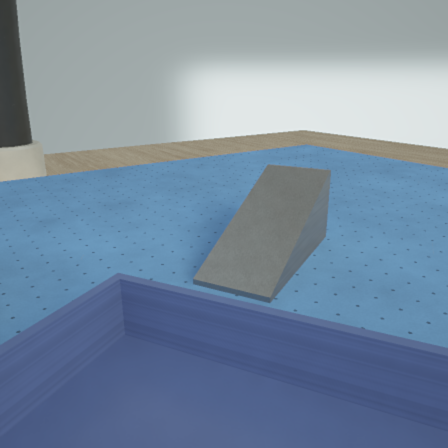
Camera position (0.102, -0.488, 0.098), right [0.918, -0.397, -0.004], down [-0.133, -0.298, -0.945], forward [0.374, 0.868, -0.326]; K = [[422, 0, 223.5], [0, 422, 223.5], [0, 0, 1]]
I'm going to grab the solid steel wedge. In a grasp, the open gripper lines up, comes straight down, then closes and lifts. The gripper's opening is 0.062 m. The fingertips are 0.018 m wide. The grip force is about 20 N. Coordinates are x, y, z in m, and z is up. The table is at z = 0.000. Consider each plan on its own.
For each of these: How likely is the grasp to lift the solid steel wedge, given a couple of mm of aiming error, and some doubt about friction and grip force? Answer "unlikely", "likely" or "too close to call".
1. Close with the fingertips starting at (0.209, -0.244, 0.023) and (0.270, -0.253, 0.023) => unlikely
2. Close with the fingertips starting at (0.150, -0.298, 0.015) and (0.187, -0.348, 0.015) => unlikely
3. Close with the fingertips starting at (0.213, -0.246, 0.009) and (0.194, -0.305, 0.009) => unlikely
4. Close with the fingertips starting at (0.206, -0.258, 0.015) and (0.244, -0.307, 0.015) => likely
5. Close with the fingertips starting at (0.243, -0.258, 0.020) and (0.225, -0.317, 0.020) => unlikely
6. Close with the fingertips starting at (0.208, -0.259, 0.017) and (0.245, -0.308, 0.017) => likely
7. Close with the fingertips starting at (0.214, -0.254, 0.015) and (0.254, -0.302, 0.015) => likely
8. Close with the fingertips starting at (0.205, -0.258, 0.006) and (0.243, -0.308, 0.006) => likely
